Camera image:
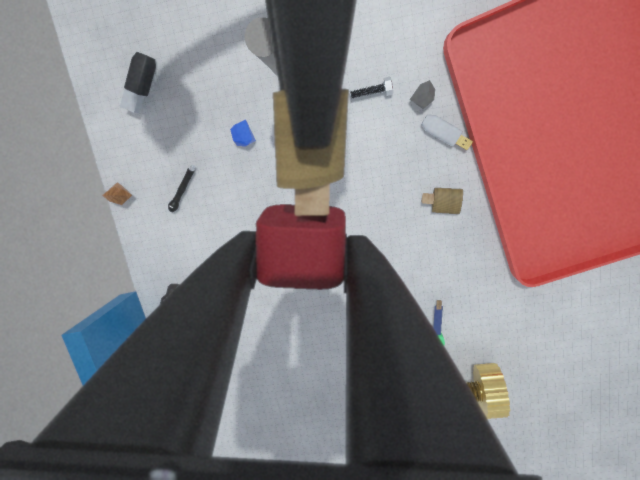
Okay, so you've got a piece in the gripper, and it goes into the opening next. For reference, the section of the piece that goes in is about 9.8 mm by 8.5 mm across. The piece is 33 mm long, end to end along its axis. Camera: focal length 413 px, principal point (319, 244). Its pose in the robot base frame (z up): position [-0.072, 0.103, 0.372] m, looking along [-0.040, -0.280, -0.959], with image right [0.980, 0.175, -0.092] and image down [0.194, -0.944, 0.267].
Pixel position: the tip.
(311, 211)
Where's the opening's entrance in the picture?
(316, 217)
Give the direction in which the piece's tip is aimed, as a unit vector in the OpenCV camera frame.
[-0.02, 0.89, 0.46]
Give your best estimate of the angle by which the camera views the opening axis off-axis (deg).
74 deg
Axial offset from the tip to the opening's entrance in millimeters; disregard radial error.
4 mm
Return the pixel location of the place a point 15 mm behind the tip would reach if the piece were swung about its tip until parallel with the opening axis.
(312, 160)
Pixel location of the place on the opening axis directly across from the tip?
(316, 204)
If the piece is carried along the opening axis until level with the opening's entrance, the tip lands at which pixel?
(310, 225)
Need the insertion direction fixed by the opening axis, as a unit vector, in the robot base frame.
[0.14, -0.99, -0.08]
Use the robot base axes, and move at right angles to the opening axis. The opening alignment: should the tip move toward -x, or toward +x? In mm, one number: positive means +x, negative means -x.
1
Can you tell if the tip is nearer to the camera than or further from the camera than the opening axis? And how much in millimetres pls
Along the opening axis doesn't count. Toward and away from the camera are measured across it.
Nearer, 8 mm
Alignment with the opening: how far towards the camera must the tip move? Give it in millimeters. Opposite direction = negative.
-8
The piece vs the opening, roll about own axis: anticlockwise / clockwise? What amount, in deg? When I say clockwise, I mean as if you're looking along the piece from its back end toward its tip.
Anticlockwise, 38 deg
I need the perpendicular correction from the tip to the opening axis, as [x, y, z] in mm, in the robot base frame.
[0.7, 0.7, -8.3]
